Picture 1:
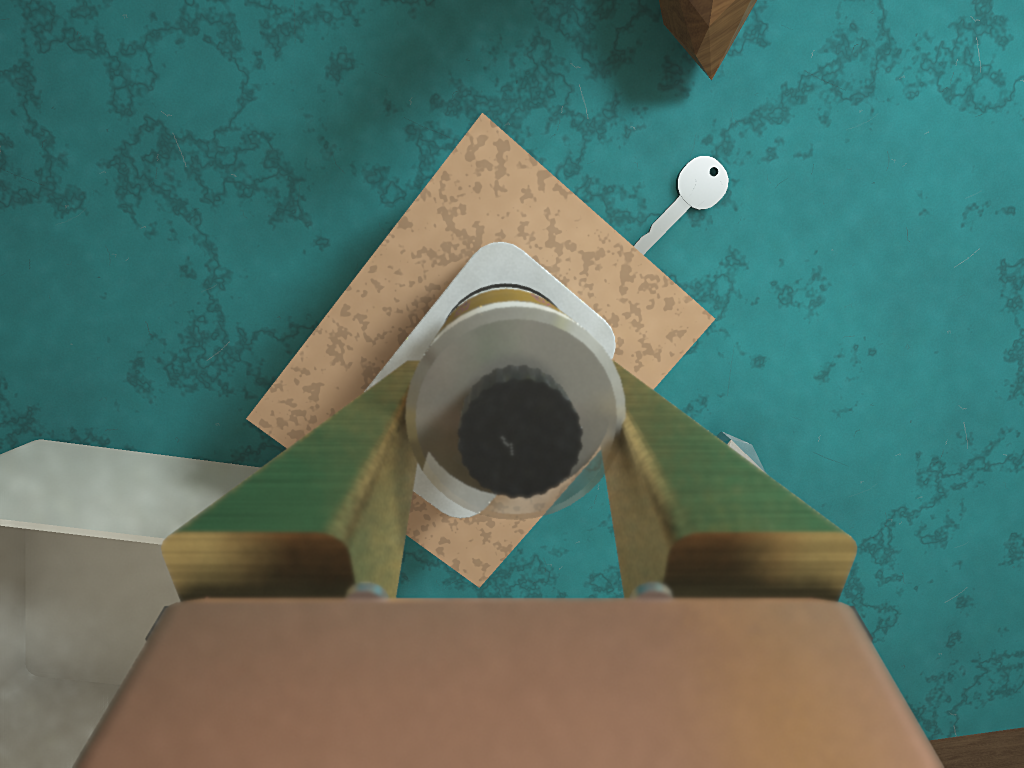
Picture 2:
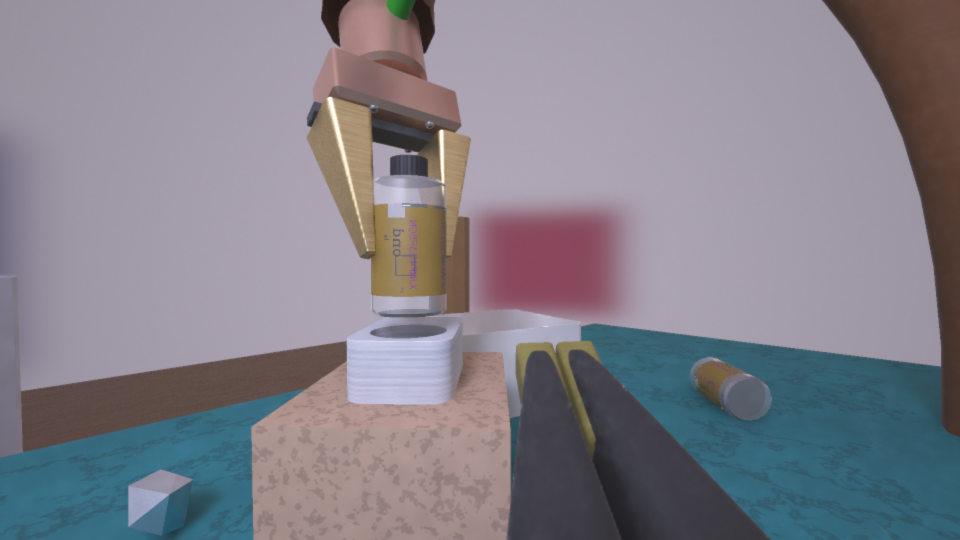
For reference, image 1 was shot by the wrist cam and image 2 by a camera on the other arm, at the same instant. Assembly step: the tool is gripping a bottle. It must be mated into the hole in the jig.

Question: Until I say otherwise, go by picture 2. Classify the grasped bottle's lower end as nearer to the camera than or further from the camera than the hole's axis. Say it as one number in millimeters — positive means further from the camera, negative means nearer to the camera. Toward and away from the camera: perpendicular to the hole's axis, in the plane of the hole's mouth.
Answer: +0.2
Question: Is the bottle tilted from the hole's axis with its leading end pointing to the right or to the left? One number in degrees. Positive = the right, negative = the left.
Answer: 0
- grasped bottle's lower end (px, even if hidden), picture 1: [505, 356]
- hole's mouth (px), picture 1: [505, 351]
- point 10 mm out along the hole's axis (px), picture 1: [506, 356]
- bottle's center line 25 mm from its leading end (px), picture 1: [508, 373]
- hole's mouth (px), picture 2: [409, 330]
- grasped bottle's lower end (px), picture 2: [409, 312]
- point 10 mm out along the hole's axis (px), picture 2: [408, 312]
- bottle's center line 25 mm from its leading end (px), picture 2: [409, 265]
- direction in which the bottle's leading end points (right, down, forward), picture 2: [0.00, 1.00, 0.02]
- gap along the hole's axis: 9.5 mm
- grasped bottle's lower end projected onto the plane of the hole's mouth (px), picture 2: [409, 330]
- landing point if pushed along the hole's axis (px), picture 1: [504, 351]
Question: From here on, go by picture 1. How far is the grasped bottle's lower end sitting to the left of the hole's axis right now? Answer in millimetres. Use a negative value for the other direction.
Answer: +0.3
